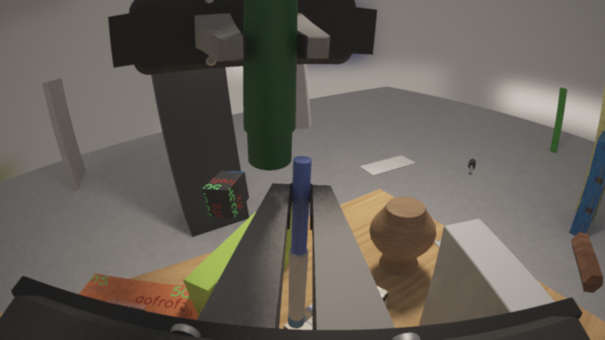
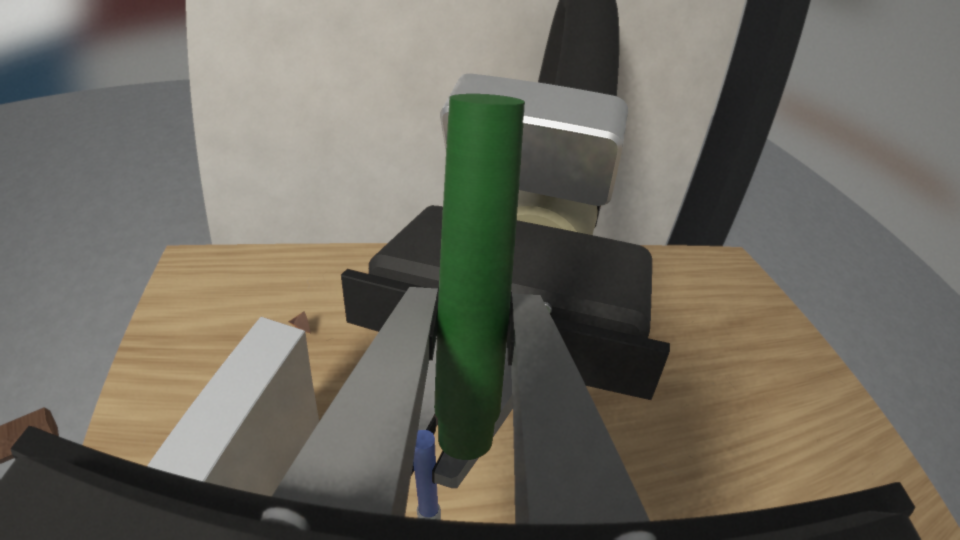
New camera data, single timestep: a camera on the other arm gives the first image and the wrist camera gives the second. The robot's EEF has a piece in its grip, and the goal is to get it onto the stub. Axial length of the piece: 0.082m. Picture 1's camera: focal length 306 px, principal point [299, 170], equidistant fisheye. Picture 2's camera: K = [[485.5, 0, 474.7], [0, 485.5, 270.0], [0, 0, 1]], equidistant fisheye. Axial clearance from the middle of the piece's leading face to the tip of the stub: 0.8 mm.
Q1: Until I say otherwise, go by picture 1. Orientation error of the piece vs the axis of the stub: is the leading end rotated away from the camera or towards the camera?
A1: away
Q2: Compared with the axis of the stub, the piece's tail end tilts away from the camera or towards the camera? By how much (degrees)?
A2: towards, 6°
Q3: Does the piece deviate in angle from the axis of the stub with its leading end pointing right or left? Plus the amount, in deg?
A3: 0°
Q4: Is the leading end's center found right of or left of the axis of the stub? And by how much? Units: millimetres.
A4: left, 10.5 mm
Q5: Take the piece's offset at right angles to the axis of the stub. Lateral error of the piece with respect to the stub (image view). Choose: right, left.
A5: Left
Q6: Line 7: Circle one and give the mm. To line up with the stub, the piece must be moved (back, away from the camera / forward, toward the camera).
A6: Back, away from the camera, 2.5 mm
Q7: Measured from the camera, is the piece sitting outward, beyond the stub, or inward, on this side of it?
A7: Inward
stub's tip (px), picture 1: [302, 159]
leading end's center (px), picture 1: [269, 159]
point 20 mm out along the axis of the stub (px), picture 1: [304, 99]
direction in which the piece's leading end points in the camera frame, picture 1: [-0.04, 0.86, 0.51]
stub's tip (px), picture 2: [422, 439]
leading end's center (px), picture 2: [465, 440]
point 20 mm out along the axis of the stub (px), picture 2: [419, 387]
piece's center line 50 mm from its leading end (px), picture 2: [476, 264]
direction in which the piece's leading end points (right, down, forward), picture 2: [-0.06, 0.88, 0.47]
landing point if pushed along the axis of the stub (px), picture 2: [465, 442]
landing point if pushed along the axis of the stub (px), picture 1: [269, 162]
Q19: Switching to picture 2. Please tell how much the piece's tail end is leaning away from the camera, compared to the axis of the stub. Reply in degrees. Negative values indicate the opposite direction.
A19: +6
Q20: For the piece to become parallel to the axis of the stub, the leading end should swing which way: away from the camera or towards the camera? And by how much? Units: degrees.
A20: away, 6°
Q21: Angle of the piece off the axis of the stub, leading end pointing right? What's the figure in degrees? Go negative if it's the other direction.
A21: -2
